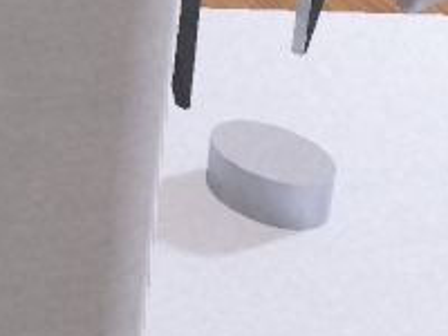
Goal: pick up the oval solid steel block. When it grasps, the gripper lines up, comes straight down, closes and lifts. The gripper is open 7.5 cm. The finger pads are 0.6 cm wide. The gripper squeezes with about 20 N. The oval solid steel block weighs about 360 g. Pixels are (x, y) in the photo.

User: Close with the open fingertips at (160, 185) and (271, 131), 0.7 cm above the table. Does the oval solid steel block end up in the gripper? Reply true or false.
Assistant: false
